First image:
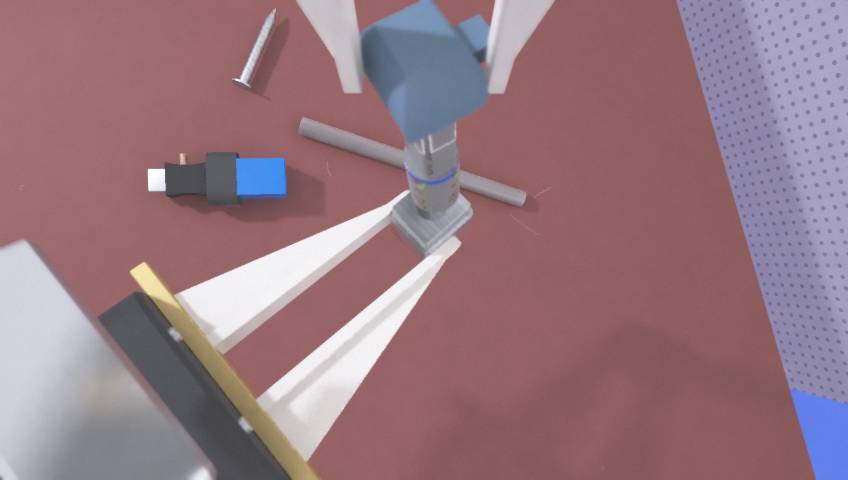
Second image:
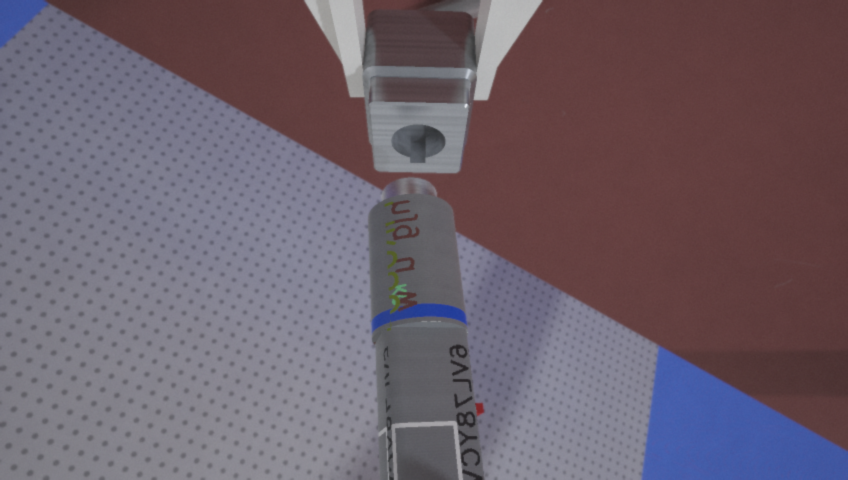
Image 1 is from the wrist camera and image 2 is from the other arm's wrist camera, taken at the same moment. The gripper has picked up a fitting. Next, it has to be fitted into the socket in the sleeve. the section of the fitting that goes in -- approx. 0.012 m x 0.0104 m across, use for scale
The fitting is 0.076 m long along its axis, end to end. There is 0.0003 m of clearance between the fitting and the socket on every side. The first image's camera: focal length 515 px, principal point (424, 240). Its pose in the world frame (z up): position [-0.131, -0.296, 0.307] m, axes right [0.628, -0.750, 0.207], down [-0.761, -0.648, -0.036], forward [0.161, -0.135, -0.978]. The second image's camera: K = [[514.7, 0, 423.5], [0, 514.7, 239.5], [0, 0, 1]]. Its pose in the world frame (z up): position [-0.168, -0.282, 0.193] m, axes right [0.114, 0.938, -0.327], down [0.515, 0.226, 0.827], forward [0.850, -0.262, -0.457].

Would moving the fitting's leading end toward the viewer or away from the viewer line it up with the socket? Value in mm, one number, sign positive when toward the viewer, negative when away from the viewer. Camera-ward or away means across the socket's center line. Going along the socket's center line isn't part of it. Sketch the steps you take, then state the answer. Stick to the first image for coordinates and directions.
The first image: tip at (436, 196), socket at (431, 206)
The second image: tip at (408, 192), socket at (418, 142)
Let g be the gap along the axis, d the offset away from the first image's camera, and s the offset to the right in the first image
s ≈ 1.2 mm
In the first image it looks 3.2 mm out along the axis: 0.36 g + 0.93 d - 0.01 s = 3.2
In the second image it looks 9.5 mm out along the axis: 0.79 g + 0.45 d + 0.41 s = 9.5
Solving: g = 12.1 mm, d = -1.2 mm
So: -1.2
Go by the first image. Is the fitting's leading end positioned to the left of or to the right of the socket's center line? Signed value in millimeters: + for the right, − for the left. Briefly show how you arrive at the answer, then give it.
Tip at (436, 196), socket at (431, 206)
Gap along the axis ≈ 12.0 mm
Pushed straight in, it lands at (434, 209)
Its miss has a component of 3.5 px to the right
Scale that way ≈ 2.82 px/mm
Offset = 3.5 / 2.82 = 1.2 mm
So: 1.2
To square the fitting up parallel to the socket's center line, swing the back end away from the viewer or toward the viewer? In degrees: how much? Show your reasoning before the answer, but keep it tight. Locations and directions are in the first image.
If it were straight, the fitting would be seen about 22° from end-on
It's seen about 25° from end-on
Its back end leans 25 - 22 = 3° away from the viewer, so its tip points toward the viewer
So: Toward, 3°
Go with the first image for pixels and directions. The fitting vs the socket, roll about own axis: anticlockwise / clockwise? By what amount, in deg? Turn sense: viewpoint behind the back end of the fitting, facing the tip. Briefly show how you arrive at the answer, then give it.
Across its tip, its midline runs from (420, 204) to (451, 188)
Matched to the socket, that would run from (423, 207) to (448, 185)
So it's rolled about 14° clockwise
So: Clockwise, 14°
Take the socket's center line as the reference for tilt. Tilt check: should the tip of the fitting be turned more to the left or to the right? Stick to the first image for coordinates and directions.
left
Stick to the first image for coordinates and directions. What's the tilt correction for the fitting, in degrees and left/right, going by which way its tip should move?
5° left
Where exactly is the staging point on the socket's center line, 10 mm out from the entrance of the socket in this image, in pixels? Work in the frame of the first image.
(432, 195)
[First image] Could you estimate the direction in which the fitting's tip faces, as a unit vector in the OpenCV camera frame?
[0.07, 0.33, 0.94]
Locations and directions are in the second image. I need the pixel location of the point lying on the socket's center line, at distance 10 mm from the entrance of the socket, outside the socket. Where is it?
(417, 184)
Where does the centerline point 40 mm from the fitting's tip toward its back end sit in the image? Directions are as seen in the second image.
(425, 410)
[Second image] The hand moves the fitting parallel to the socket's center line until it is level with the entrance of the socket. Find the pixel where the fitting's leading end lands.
(410, 141)
